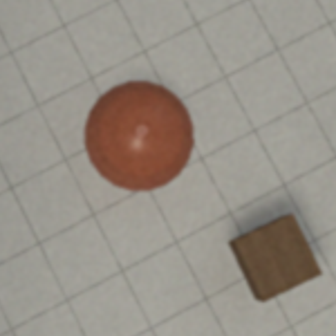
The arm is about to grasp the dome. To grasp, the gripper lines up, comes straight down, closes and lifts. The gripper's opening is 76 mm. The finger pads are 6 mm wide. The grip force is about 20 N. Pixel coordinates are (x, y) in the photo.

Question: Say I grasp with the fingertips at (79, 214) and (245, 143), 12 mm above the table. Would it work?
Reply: No.
